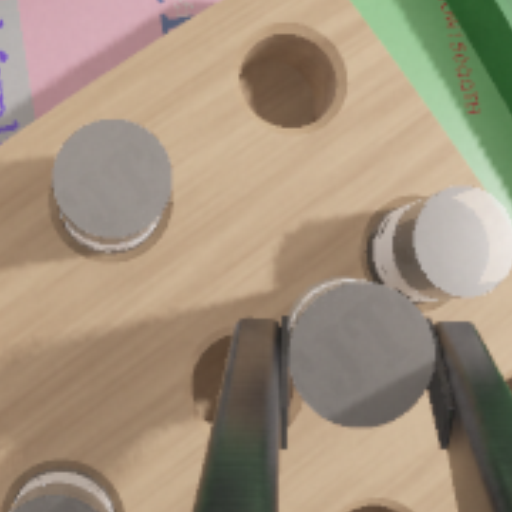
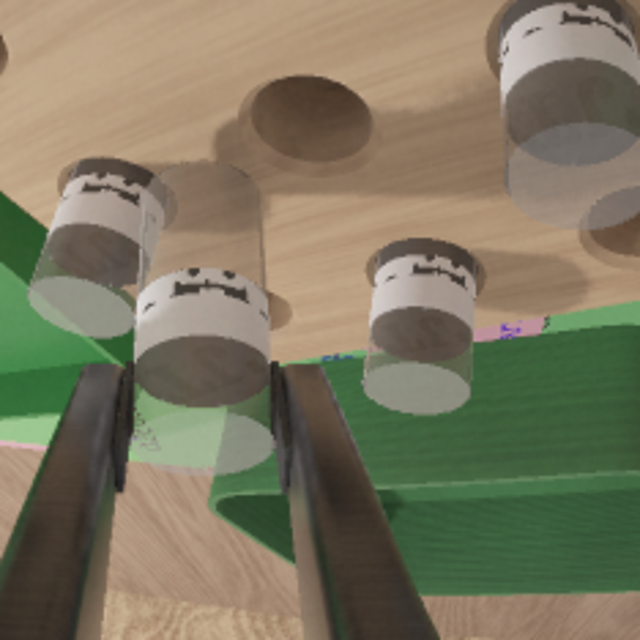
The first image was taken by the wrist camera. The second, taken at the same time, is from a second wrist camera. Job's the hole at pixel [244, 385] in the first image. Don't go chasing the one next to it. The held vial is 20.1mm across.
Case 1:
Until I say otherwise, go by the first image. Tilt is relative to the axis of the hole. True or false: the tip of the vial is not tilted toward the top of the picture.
False

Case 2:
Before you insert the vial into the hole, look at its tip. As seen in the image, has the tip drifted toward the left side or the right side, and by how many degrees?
The right side, 11 degrees

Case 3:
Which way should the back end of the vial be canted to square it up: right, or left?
It should be canted right.

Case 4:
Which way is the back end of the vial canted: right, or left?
It's canted left.

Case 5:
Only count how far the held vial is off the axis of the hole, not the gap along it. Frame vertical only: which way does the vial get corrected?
Toward the bottom

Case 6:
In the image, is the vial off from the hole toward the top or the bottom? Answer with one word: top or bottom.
top

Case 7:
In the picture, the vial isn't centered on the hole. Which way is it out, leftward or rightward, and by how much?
Rightward, 16.4 mm

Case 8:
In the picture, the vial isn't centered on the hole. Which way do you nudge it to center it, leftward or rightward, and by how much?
Leftward, 16.4 mm
